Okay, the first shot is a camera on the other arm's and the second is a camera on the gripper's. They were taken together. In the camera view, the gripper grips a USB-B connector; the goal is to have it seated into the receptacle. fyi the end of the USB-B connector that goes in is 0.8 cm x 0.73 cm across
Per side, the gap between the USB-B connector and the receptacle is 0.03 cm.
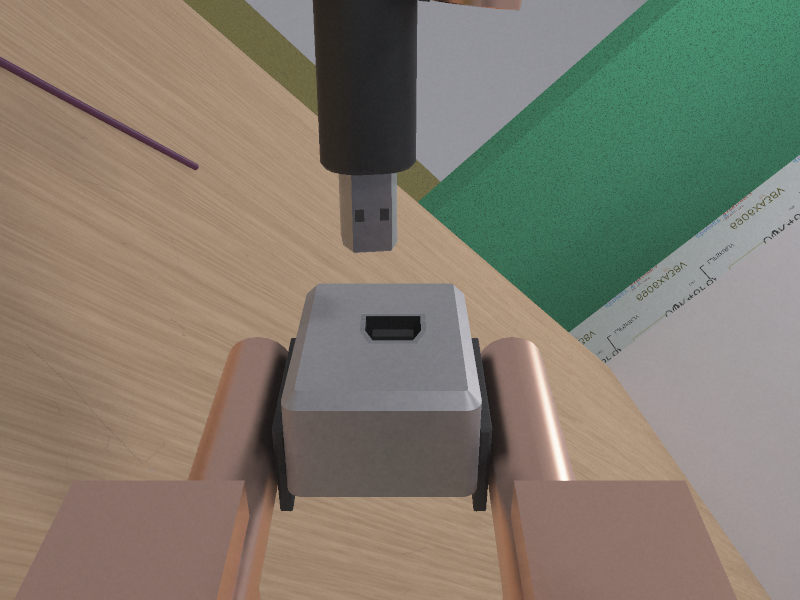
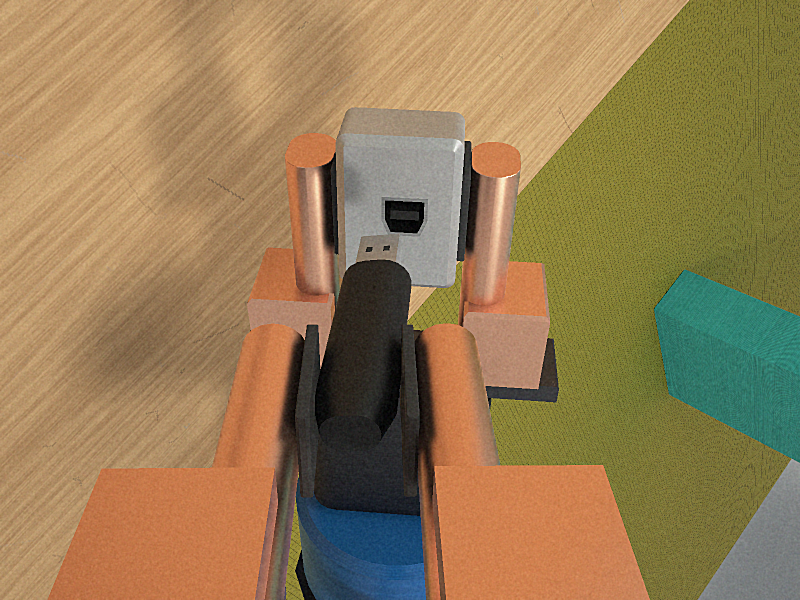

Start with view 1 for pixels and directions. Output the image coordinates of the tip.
[369, 243]

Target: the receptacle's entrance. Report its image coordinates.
[393, 328]

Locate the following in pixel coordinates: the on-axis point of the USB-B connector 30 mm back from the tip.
[365, 30]

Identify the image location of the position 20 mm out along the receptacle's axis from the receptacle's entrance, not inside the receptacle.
[392, 206]

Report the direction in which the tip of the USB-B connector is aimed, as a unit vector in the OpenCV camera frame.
[0.00, 0.90, 0.44]

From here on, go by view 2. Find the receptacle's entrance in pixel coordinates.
[404, 217]

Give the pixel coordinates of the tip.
[383, 249]

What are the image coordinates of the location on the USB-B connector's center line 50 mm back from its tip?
[353, 416]

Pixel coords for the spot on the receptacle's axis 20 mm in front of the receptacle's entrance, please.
[397, 265]

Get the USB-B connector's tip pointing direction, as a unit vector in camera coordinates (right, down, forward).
[0.08, -0.58, 0.81]

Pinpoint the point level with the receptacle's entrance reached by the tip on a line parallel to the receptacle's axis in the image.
[389, 215]

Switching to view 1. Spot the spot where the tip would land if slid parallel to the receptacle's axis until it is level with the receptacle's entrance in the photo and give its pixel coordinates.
[371, 328]

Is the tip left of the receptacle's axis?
Yes

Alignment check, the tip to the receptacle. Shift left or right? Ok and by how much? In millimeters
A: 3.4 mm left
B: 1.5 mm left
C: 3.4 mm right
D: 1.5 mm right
C

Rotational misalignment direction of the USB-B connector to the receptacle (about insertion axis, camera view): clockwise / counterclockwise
counterclockwise

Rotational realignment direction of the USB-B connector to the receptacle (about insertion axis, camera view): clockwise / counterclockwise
clockwise
